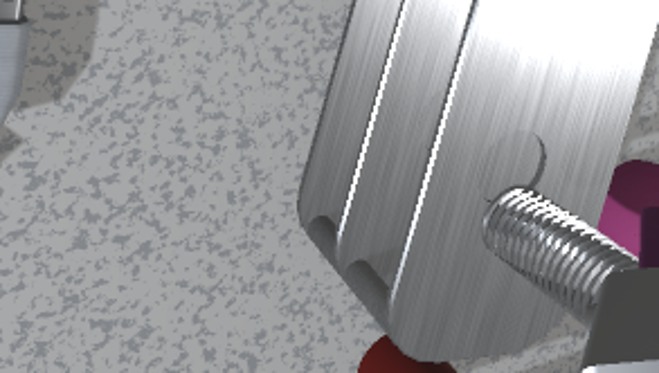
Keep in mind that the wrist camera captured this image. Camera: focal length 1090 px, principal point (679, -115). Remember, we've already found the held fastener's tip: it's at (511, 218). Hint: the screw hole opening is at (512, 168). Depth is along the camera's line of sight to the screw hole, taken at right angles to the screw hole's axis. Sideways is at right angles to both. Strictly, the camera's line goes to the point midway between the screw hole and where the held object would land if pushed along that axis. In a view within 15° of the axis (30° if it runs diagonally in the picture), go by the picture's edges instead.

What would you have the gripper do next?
Swing the held fastener's tail end 3 degrees down in the image, pivoting on its tip. Shift the held fastener 6.3 mm up in the image and 1.1 mm away from the camera. Then slide it straight in.
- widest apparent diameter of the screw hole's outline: 82 px
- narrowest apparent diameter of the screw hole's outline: 59 px
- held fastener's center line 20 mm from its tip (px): (583, 271)
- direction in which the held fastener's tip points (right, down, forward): [-0.65, -0.17, 0.74]
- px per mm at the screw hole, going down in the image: 6.1
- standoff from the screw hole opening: 9.0 mm
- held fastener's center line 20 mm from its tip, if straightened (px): (579, 278)
